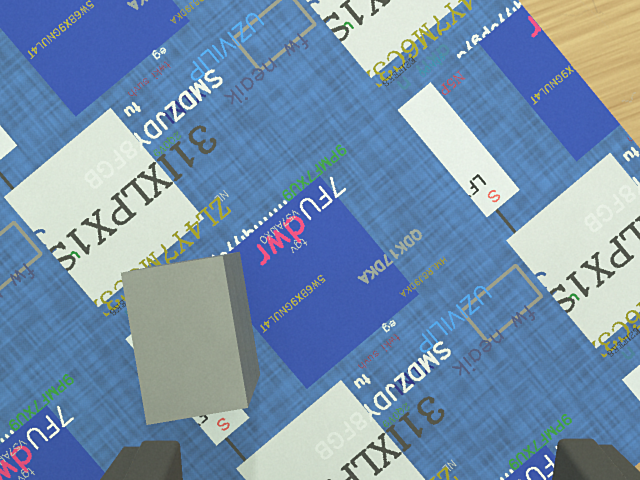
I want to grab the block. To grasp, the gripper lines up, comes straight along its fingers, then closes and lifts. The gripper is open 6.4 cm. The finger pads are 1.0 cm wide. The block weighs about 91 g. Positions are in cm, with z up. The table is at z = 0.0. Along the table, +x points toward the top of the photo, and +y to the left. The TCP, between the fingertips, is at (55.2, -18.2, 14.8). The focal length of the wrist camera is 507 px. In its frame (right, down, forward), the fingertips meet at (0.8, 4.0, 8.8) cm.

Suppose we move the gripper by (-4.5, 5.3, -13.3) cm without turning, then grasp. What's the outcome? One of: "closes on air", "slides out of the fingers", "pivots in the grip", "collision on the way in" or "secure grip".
closes on air

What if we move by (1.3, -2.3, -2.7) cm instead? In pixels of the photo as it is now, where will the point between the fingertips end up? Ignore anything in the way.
(457, 356)

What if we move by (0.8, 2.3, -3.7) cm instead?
(257, 367)

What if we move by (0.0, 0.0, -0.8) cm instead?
(363, 450)

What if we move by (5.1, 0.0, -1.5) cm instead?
(360, 186)

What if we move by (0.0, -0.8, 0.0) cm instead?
(416, 470)

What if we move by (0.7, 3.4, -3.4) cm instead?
(210, 375)
